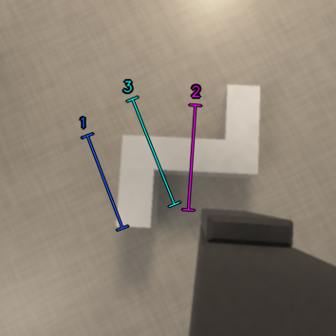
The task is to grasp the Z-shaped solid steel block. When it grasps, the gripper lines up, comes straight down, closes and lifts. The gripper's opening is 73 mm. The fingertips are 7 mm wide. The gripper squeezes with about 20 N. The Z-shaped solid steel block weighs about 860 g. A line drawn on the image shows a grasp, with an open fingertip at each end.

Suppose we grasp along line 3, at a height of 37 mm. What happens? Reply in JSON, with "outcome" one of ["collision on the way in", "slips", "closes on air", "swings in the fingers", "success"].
{"outcome": "closes on air"}
